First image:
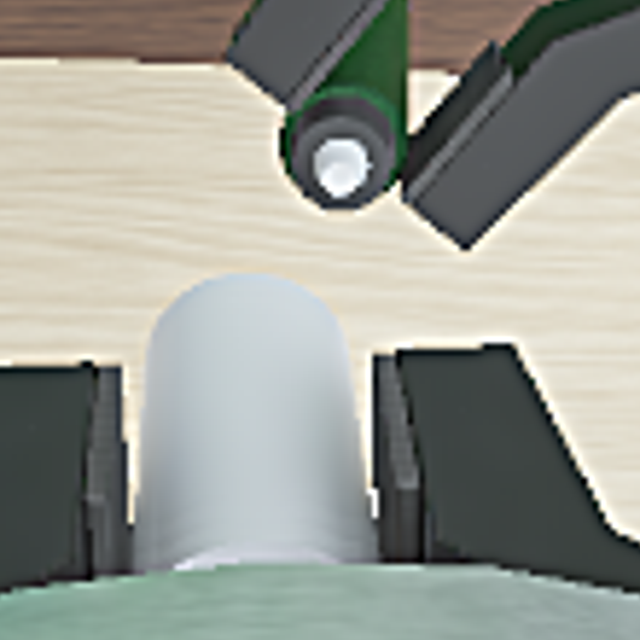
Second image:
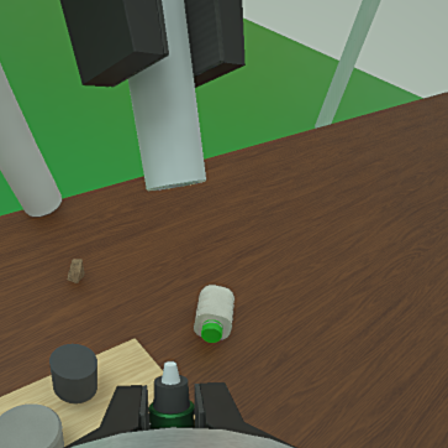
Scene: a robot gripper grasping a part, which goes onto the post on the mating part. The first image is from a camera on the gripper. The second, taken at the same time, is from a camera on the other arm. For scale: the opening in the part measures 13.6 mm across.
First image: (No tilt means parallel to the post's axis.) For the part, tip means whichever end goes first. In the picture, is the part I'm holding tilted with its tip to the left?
Yes
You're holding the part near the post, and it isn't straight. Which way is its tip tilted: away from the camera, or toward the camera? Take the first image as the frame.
toward
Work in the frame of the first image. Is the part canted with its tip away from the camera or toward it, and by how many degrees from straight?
Tip toward the camera, 5°
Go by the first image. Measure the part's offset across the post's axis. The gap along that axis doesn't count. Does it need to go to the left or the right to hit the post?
right
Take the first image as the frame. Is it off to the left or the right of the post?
left
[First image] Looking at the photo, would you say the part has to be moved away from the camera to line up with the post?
No
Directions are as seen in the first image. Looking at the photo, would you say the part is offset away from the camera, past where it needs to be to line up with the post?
Yes
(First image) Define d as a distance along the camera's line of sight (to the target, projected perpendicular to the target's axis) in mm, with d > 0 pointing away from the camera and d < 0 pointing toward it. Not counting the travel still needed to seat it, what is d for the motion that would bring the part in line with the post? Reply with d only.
-3.1
